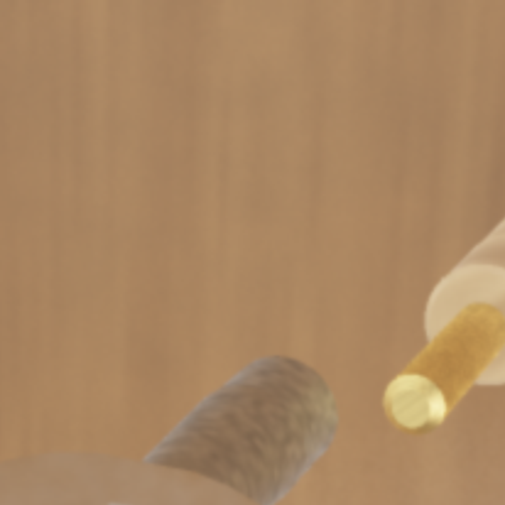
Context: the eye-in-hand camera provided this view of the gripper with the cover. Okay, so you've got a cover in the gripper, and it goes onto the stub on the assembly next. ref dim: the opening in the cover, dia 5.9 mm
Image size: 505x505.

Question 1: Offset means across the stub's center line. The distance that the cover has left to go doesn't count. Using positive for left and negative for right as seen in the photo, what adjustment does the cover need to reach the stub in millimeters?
-10.2 mm
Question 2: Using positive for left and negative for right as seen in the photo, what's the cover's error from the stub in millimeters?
+10.2 mm
